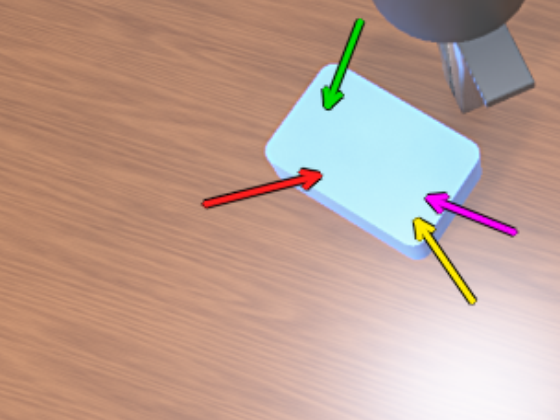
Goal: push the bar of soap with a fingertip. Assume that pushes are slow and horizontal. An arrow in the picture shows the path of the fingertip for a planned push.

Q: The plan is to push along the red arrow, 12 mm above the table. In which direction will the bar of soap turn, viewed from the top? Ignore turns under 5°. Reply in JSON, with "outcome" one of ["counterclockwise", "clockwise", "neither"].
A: {"outcome": "clockwise"}
